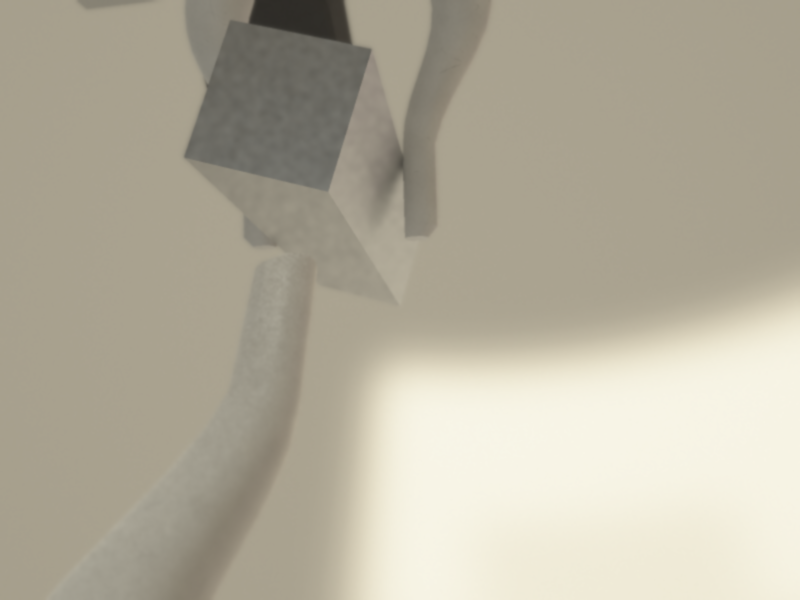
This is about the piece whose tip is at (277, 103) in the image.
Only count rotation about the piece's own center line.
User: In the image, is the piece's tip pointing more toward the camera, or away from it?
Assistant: Toward

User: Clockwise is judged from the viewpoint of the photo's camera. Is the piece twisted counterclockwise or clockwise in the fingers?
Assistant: Clockwise
